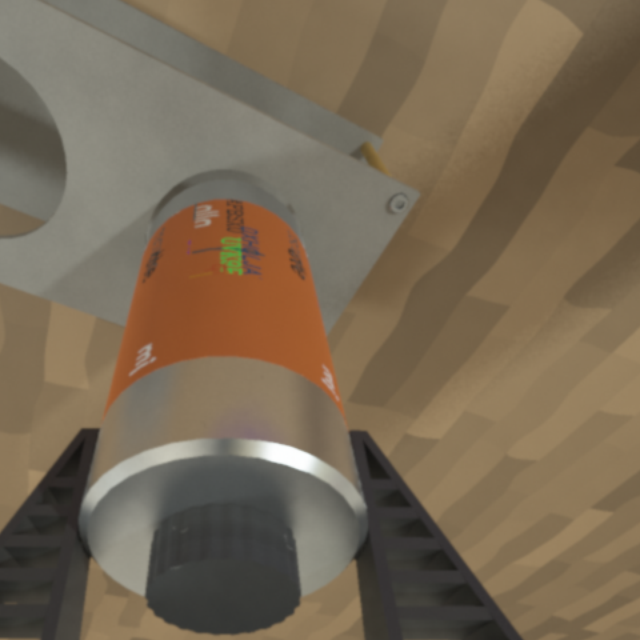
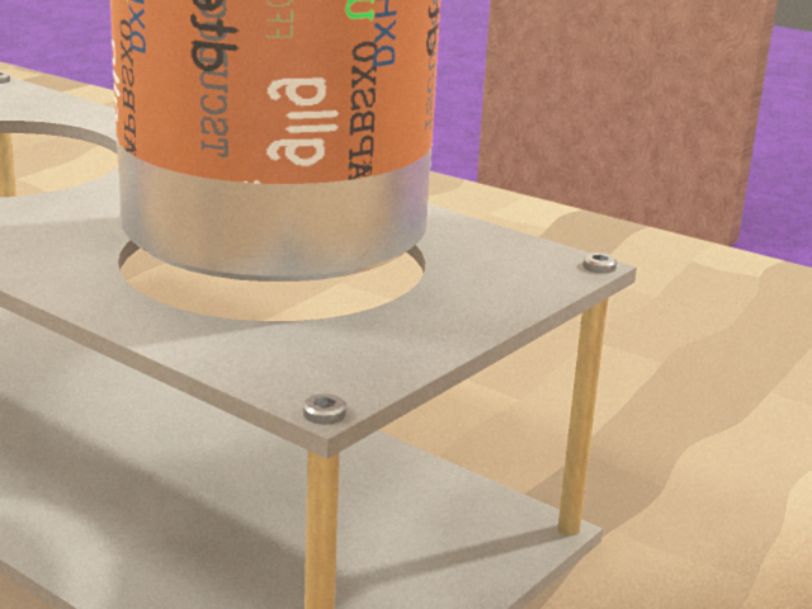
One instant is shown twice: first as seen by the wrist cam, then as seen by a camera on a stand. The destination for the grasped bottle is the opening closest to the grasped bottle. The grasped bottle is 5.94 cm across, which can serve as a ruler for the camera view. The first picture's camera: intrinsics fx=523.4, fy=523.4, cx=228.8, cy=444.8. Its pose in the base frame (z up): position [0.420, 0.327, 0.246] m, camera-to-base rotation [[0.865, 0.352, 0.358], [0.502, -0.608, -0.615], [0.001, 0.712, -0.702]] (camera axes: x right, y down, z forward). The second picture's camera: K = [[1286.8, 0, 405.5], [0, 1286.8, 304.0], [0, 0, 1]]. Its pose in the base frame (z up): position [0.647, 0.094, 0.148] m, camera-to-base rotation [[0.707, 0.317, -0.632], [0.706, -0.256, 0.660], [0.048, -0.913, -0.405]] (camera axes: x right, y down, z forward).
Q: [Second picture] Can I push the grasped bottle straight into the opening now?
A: Yes. It's lined up and straight, so push it straight in.
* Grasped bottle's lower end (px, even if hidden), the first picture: [225, 261]
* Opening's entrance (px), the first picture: [224, 253]
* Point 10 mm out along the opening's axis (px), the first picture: [224, 266]
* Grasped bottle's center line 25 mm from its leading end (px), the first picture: [225, 295]
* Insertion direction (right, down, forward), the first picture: [0.00, -0.71, 0.70]
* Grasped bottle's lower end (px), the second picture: [275, 226]
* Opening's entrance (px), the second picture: [273, 257]
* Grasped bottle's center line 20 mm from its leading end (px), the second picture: [276, 127]
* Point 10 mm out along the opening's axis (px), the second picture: [274, 209]
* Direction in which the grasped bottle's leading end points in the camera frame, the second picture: [-0.05, 0.91, 0.41]
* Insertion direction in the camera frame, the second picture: [-0.05, 0.91, 0.41]
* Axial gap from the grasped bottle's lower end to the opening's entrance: 6.6 mm
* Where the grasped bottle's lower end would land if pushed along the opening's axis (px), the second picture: [275, 257]
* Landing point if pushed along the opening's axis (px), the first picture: [225, 253]
